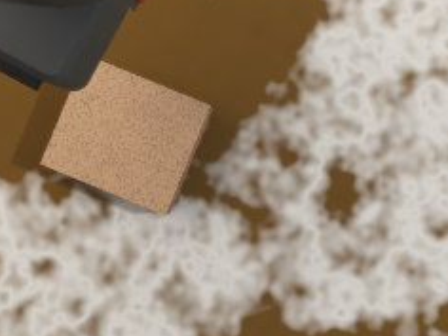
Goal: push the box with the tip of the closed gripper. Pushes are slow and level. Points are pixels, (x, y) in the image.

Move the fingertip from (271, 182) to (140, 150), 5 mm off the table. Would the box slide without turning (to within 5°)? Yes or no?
No
